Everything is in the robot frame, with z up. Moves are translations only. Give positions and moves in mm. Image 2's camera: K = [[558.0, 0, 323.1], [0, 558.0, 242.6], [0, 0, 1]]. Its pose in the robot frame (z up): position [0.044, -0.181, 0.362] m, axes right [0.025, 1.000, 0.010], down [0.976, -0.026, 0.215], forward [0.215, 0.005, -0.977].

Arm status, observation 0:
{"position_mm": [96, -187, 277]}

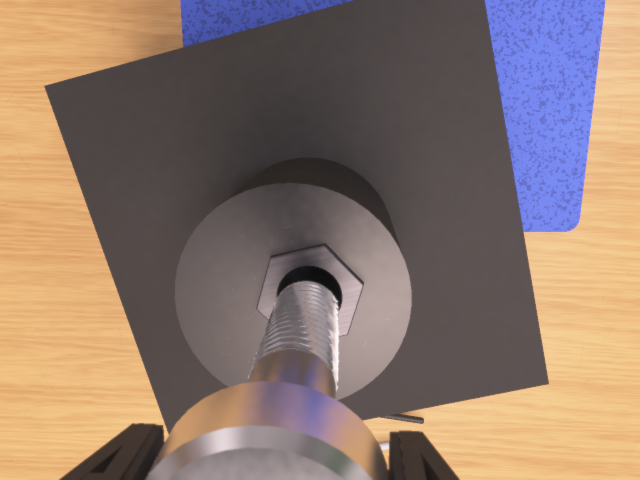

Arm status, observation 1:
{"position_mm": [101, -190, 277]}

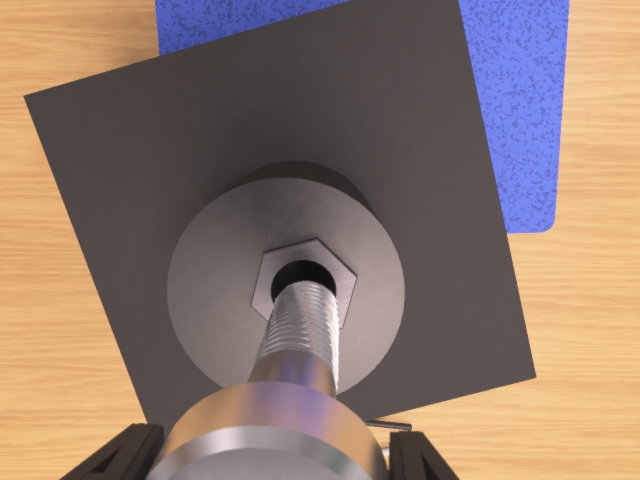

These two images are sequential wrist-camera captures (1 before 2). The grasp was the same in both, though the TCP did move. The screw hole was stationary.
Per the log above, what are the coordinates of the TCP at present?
[101, -190, 277]
